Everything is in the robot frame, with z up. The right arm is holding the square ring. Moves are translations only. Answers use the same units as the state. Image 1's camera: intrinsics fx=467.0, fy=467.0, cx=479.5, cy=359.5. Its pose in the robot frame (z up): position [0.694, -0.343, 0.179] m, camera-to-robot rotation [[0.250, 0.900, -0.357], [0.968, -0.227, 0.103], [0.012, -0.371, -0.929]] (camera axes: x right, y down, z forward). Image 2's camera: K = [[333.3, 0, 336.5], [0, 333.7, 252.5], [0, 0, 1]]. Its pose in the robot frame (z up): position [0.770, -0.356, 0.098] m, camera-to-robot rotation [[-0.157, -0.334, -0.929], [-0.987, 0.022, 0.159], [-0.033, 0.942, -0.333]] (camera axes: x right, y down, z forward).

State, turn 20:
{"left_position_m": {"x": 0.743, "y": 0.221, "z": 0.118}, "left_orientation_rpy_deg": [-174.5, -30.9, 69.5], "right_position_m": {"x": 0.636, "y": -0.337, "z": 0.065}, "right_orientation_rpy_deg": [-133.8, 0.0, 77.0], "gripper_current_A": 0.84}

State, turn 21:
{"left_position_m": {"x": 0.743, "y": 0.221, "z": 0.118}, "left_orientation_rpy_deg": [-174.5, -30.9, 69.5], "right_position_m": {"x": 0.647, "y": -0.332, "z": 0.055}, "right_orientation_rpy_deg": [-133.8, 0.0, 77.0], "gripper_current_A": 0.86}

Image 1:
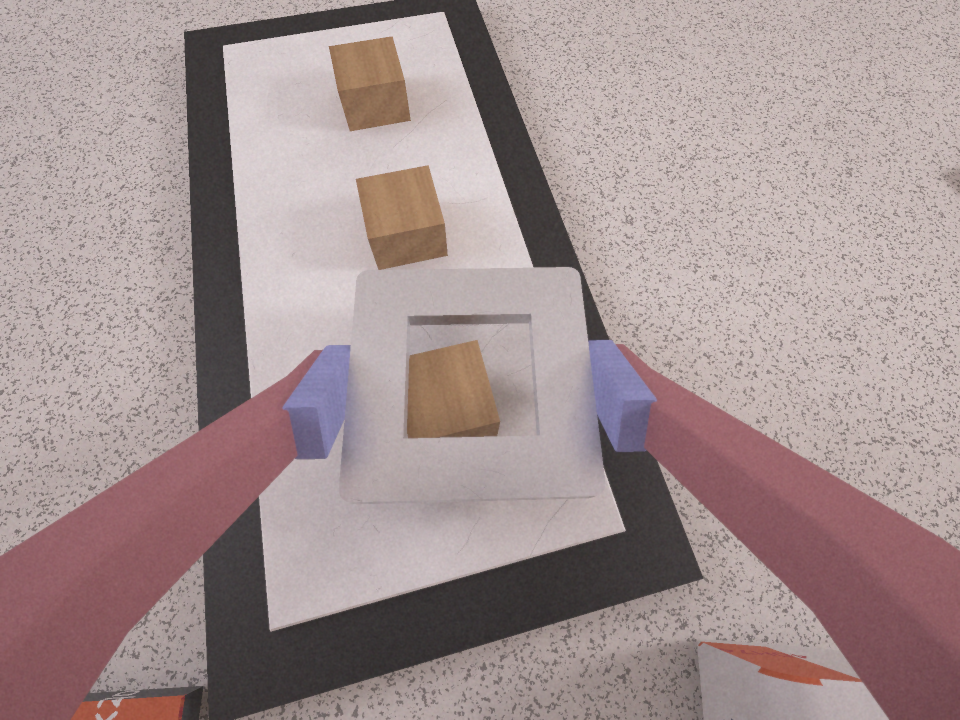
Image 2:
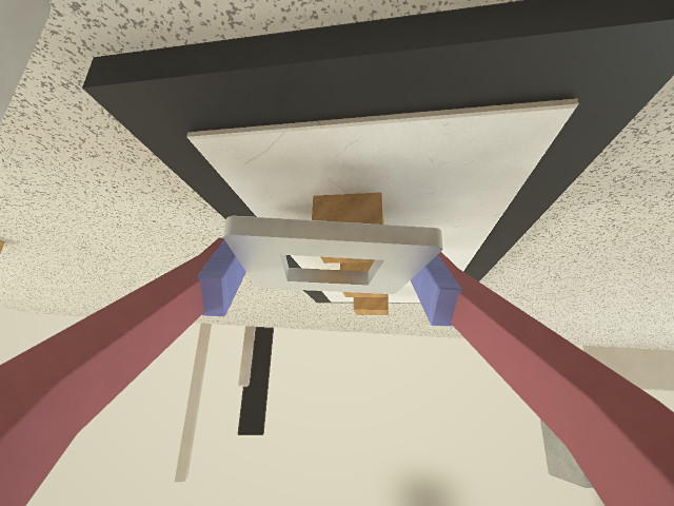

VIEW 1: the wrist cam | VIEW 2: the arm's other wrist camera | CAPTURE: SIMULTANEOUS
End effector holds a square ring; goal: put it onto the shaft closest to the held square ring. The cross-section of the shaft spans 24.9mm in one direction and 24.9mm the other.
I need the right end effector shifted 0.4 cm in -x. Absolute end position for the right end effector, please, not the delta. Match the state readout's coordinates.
{"x": 0.643, "y": -0.332, "z": 0.055}

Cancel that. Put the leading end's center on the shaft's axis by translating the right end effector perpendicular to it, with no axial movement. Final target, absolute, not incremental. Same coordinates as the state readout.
{"x": 0.647, "y": -0.339, "z": 0.055}
